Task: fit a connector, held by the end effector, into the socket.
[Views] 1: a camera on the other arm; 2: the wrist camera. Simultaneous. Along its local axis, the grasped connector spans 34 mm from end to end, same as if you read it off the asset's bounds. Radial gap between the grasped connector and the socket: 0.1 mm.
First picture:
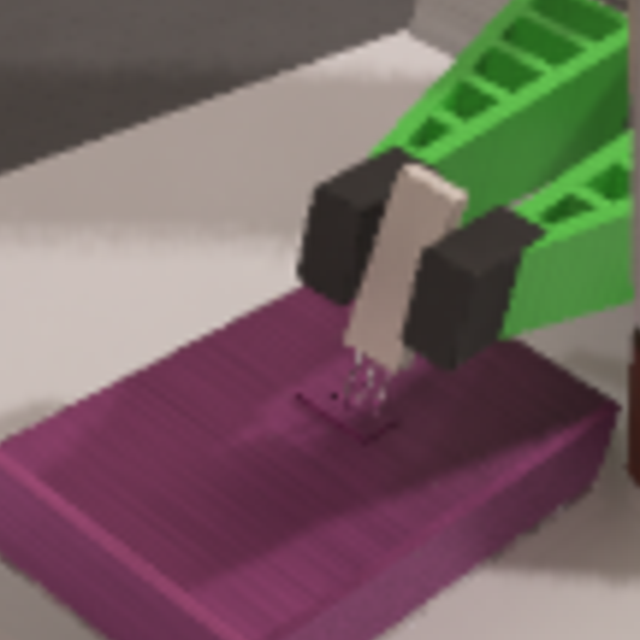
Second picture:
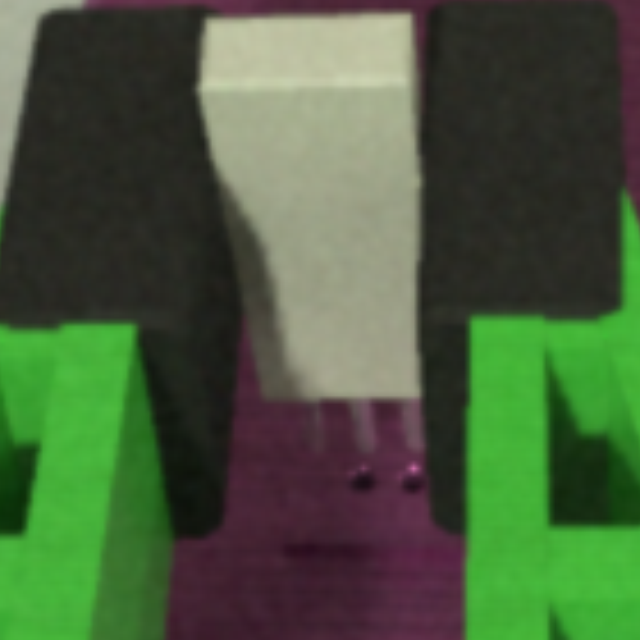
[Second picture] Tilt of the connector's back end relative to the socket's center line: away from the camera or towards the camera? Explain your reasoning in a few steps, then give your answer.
Leading end at x=366, y=443
30 mm back along its center line: x=314, y=106
If it were straight, that would be at x=326, y=31
The difference has a component of 68.5 px towards the camera
At about 17.5 px/mm, that's 68.5 / 17.5 = 3.9 mm
Its back end leans asin(3.9 / 30) = 7° that way, so its leading end points away from the camera
=> Towards
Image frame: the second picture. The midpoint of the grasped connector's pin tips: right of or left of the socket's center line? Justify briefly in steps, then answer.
Leading end at x=366, y=443, socket at x=412, y=480
Gap along the axis ≈ 2.1 mm
Pushed straight in, it lands at x=369, y=468
Its miss has a component of 42.3 px left
Scale that way ≈ 19.79 px/mm
Offset = 42.3 / 19.79 = 2.1 mm
=> Left
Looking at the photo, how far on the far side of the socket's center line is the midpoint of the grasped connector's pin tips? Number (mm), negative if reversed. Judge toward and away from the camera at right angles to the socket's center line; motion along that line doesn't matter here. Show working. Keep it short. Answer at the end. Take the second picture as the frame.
The second picture: leading end at x=366, y=443, socket at x=412, y=480
The first picture: leading end at x=360, y=402, socket at x=348, y=404
Let g be the gap along the axis, d the offset away from the second picture's camera, and s the offset to the right in the second picture
s ≈ -2.1 mm
In the second picture it looks 2.0 mm out along the axis: 0.56 g + 0.83 d + 0.01 s = 2.0
In the first picture it looks 0.6 mm out along the axis: 0.79 g - 0.56 d + 0.25 s = 0.6
Solving: g = 2.1 mm, d = 1.0 mm
=> 1.0
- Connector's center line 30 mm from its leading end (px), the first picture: x=424, y=210
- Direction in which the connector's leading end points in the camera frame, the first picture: [-0.27, 0.81, 0.52]
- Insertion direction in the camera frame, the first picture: [-0.19, 0.77, 0.62]
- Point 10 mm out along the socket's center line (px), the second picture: x=402, y=358
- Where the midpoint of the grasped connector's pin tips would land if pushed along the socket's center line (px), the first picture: x=357, y=414
